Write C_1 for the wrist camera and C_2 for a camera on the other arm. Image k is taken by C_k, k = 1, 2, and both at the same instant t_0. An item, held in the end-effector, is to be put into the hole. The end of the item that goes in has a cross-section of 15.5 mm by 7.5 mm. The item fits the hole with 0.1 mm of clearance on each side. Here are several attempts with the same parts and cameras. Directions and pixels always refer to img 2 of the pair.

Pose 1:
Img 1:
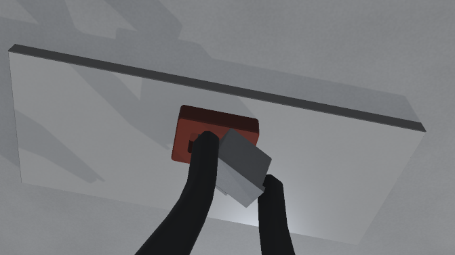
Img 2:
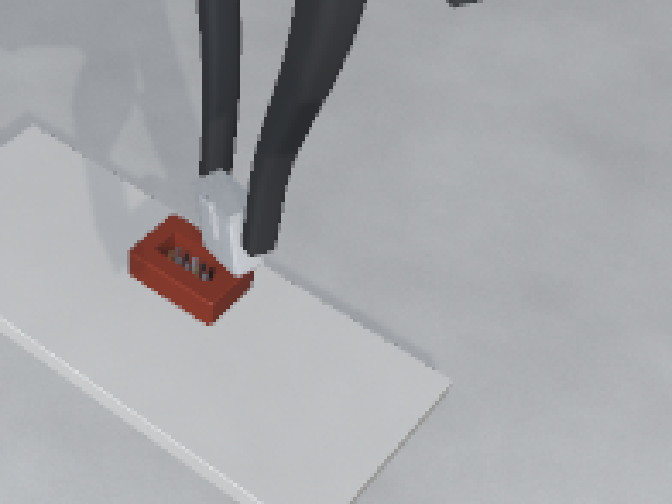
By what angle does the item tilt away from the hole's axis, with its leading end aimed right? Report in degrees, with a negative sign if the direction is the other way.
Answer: +11.9
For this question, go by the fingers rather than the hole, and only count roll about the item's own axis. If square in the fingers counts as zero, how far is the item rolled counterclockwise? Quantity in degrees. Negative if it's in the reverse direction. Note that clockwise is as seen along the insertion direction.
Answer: +7.2
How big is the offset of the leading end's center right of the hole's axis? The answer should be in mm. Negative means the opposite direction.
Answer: +9
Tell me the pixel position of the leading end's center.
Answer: (233, 255)

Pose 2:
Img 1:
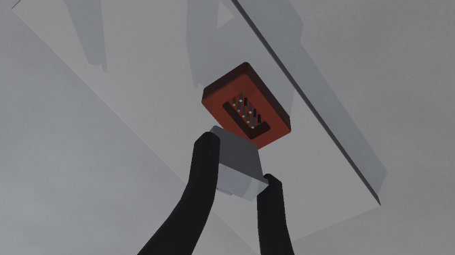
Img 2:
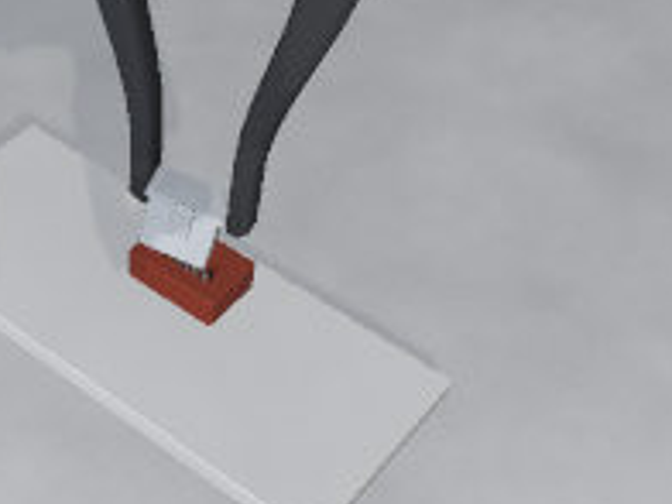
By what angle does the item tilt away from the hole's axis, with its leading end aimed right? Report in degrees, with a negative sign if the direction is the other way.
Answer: -8.9
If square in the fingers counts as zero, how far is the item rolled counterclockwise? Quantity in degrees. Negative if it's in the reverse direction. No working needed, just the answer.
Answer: +5.9
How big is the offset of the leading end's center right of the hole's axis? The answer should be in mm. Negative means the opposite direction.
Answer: -4
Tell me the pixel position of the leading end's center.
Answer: (176, 245)

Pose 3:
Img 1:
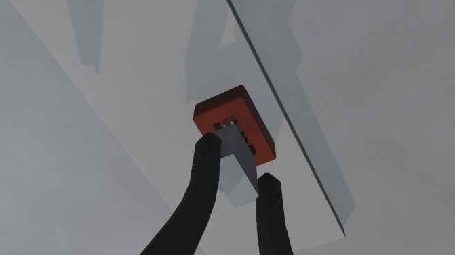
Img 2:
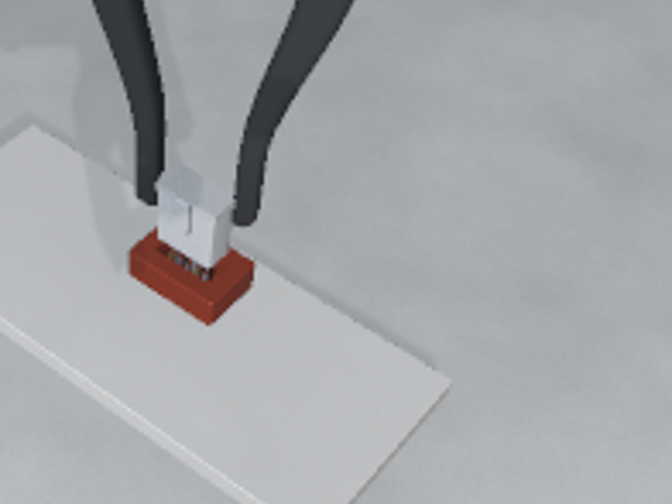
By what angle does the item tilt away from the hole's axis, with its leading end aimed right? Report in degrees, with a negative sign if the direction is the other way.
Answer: +0.1
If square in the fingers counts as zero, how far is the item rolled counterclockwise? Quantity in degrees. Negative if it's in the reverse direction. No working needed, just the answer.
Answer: -22.7
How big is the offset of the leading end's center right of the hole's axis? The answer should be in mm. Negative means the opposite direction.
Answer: 0
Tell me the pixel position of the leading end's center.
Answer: (192, 244)

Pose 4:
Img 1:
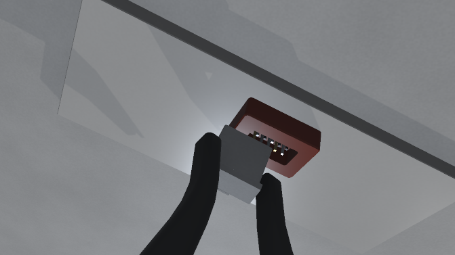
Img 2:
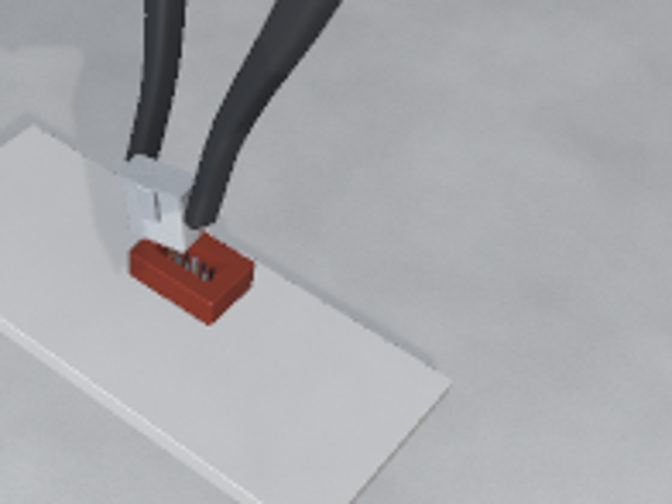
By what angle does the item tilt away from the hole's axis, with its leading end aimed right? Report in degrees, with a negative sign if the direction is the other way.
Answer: +7.2
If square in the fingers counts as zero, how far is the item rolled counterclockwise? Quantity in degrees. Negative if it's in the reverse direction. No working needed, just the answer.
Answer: +19.3
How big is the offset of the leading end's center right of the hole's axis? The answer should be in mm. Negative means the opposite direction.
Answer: -6
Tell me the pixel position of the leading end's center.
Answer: (165, 233)

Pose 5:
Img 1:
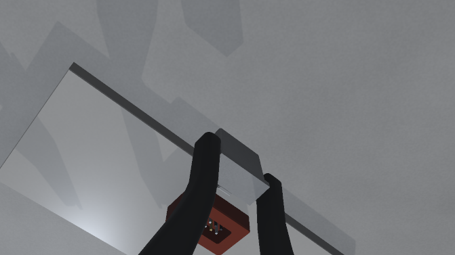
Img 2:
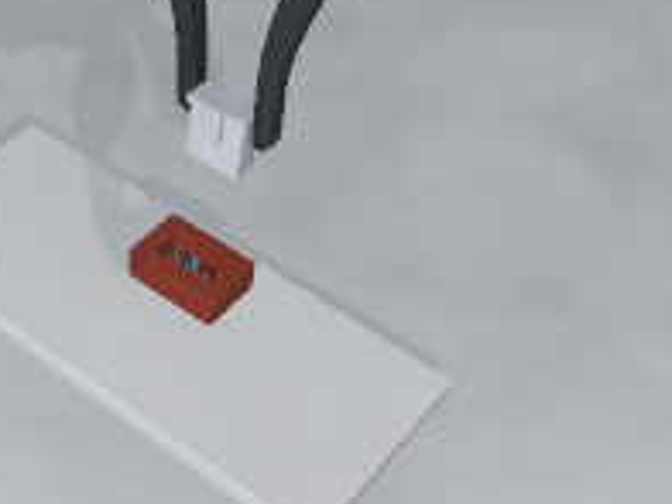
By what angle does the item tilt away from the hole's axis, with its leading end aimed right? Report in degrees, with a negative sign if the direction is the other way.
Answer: -2.4
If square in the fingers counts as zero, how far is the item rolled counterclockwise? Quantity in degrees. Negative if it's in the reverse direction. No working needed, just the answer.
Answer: 0.0
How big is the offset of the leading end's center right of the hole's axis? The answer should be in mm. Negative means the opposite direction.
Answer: +5
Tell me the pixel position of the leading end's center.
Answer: (218, 160)
